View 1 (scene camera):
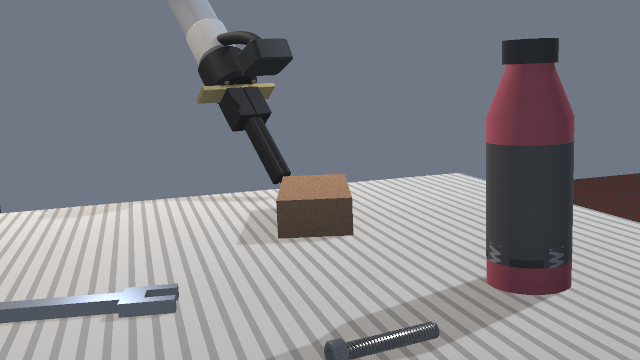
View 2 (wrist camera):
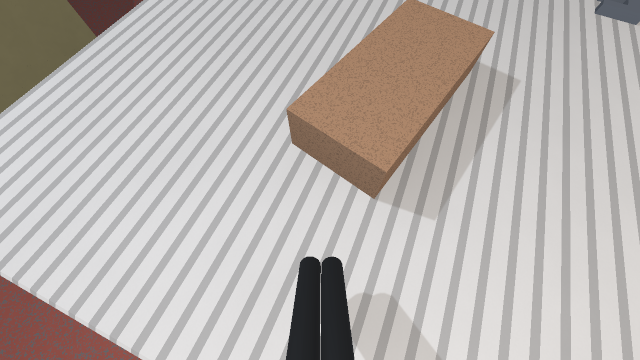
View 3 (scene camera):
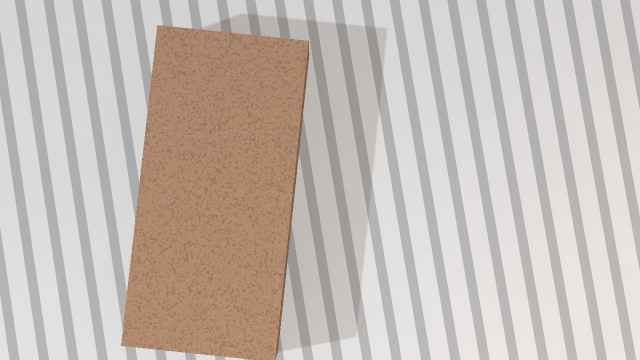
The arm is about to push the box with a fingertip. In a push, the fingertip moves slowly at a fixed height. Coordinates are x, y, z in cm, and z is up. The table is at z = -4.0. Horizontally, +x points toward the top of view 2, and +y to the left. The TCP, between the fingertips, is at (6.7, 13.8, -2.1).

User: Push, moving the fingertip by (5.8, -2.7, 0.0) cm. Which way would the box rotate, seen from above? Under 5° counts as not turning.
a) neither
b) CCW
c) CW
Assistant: a
